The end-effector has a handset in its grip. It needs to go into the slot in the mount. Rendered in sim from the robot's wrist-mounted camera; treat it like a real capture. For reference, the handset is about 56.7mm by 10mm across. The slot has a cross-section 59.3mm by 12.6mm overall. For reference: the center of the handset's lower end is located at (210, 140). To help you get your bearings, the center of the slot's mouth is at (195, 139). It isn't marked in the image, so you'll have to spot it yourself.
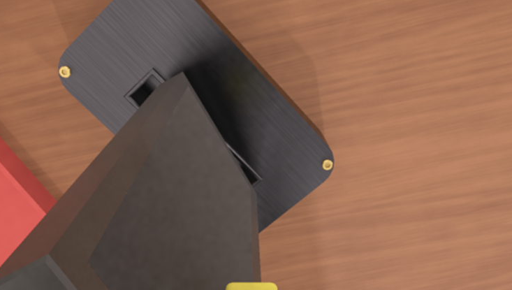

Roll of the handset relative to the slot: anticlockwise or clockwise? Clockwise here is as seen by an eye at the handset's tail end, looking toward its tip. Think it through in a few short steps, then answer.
Across its tip, its midline runs from (200, 146) to (220, 135)
Matched to the slot, that would run from (201, 148) to (218, 133)
So it's rolled about 14° clockwise
Answer: Clockwise
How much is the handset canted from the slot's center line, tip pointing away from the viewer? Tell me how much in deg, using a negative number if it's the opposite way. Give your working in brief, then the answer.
If it were straight, the handset would be seen about 21° from end-on
It's seen about 21° from end-on
Its tail end leans 21 - 21 = 0°
Answer: 0
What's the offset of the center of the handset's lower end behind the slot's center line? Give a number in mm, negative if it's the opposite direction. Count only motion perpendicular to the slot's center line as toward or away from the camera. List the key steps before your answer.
Tip at (210, 140), slot at (195, 139)
Gap along the axis ≈ 4.8 mm
Pushed straight in, it lands at (211, 136)
Its miss has a component of 7.1 px toward the viewer
Scale that way ≈ 2.35 px/mm
Offset = 7.1 / 2.35 = 3.0 mm
Answer: -3.0
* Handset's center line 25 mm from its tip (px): (204, 167)
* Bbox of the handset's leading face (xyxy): [161, 73, 254, 201]
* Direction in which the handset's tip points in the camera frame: [0.00, -0.31, 0.95]
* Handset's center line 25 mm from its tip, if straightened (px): (204, 167)
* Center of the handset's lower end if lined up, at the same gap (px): (193, 144)
